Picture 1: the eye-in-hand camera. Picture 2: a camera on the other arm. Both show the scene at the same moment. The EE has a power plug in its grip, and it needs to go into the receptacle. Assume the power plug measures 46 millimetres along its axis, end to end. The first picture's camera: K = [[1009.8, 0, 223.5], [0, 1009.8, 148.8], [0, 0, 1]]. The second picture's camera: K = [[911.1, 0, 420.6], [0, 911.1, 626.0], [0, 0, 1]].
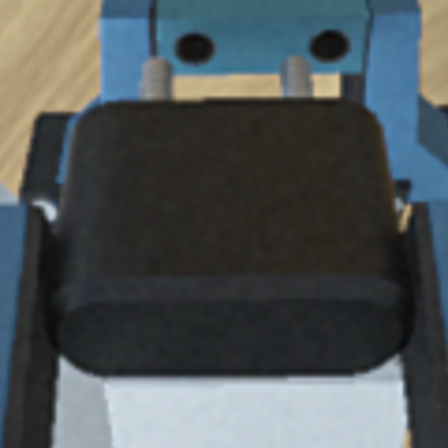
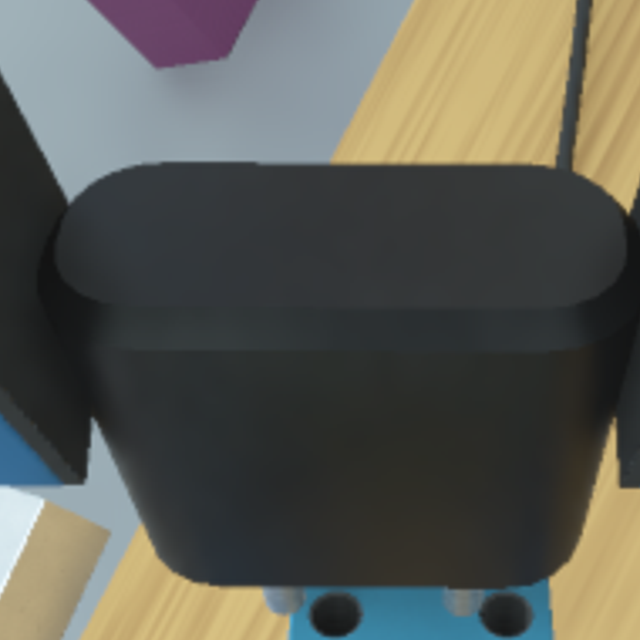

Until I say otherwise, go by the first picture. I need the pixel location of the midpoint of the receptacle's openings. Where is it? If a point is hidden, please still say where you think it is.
(262, 48)

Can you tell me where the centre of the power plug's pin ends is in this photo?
(226, 66)

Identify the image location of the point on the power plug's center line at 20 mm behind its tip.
(227, 167)

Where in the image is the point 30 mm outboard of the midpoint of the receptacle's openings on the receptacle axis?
(270, 202)

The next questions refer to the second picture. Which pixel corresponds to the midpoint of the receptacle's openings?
(421, 614)

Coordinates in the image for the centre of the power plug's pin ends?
(374, 600)

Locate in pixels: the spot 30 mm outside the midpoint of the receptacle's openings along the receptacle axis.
(421, 434)

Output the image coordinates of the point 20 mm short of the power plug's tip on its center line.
(364, 486)

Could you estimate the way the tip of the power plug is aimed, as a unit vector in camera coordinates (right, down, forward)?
[0.00, 0.48, 0.87]

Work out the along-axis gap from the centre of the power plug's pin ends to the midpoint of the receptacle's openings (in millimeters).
4 mm

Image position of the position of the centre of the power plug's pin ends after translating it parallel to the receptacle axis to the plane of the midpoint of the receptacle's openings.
(375, 617)

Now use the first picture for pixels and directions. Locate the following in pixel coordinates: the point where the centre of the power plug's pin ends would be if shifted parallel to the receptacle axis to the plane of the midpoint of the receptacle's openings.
(226, 50)

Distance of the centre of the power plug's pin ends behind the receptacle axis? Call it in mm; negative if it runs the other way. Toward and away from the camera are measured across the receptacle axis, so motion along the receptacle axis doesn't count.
0
